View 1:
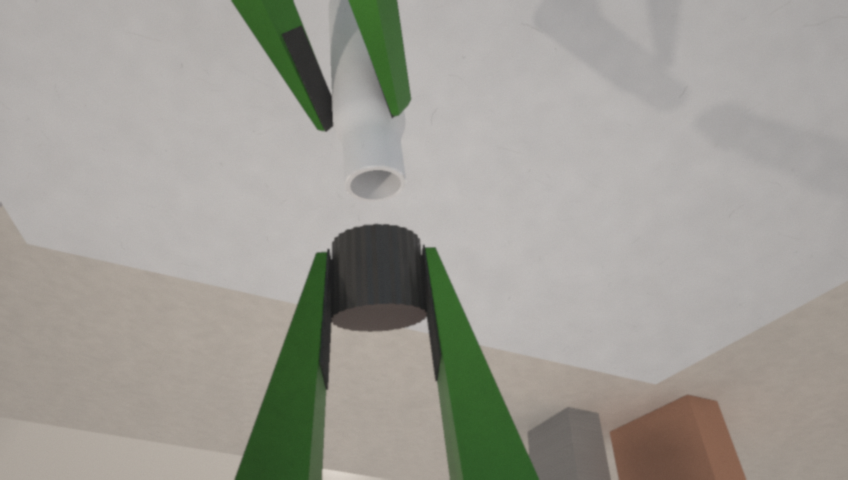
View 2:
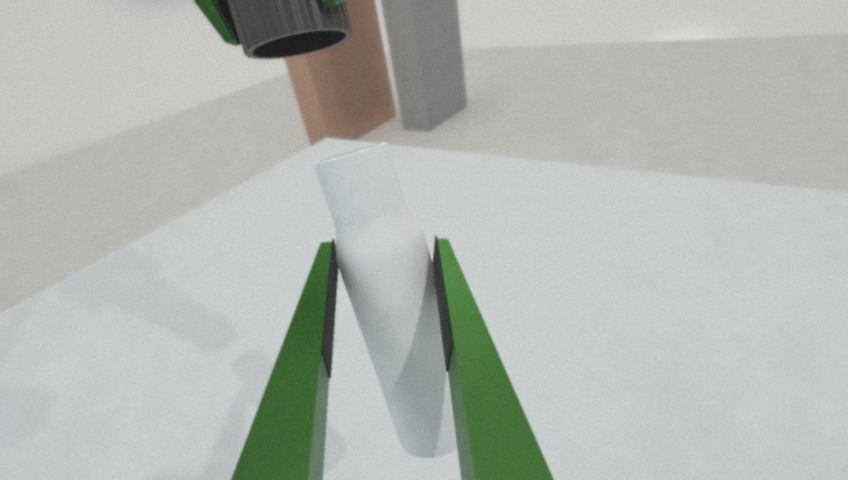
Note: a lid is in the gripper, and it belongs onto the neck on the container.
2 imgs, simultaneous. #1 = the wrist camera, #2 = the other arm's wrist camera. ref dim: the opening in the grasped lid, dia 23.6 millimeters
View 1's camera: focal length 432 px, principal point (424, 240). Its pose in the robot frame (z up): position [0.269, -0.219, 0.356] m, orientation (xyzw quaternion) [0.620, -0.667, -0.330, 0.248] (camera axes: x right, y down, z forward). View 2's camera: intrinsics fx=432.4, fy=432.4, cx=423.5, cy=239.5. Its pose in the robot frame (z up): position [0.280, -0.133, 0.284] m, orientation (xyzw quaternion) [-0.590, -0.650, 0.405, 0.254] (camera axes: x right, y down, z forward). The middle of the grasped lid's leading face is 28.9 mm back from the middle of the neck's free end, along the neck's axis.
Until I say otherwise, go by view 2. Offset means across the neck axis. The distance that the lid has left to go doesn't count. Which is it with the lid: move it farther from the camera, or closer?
Move it farther from the camera, 8.7 mm.
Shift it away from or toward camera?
Away
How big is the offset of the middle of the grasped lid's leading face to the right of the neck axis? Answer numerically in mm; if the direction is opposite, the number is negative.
-4.0
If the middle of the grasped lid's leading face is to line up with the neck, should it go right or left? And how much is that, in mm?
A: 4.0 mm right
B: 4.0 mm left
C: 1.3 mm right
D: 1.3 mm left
A
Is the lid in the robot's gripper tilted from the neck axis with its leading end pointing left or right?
Left
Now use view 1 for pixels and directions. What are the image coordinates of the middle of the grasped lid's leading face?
(376, 244)
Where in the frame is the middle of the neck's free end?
(375, 185)
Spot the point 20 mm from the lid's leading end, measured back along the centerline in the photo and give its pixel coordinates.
(379, 306)
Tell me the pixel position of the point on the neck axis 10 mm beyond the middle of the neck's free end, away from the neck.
(378, 208)
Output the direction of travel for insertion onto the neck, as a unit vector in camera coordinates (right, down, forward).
[-0.13, -0.88, 0.46]
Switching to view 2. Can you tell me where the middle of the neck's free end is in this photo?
(350, 152)
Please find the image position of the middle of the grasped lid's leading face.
(300, 44)
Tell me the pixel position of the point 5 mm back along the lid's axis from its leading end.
(294, 23)
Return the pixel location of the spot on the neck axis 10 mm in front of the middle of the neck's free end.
(339, 117)
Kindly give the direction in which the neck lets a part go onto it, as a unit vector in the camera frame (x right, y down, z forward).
[0.27, 0.93, 0.27]
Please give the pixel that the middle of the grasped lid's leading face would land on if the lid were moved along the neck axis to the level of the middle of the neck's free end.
(337, 157)
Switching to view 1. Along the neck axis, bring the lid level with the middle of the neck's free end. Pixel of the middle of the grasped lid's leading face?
(369, 169)
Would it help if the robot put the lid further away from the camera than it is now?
Yes
